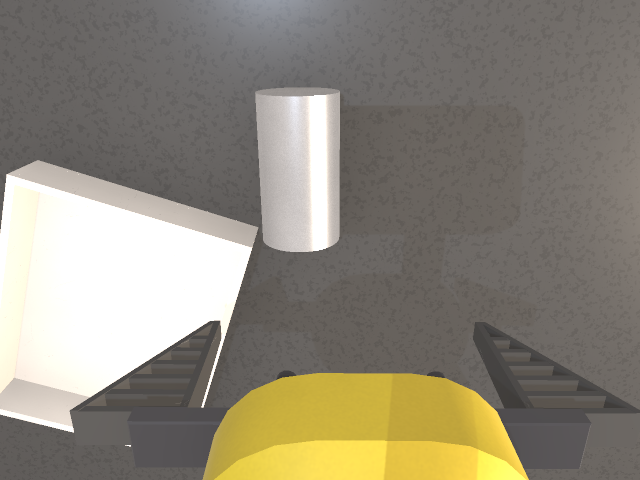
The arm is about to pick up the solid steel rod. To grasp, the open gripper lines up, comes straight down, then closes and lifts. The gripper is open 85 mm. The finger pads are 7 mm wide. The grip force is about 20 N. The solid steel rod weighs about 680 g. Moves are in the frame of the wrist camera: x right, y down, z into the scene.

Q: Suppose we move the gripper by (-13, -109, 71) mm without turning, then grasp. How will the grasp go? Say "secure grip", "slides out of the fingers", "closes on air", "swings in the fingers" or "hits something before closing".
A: closes on air

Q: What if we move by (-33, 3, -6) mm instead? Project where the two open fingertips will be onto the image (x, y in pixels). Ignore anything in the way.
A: (116, 343) and (379, 344)

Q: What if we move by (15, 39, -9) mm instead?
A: (263, 455) and (530, 456)

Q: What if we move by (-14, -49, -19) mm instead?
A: (161, 175) and (444, 177)

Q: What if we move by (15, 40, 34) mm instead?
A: (275, 414) and (486, 415)
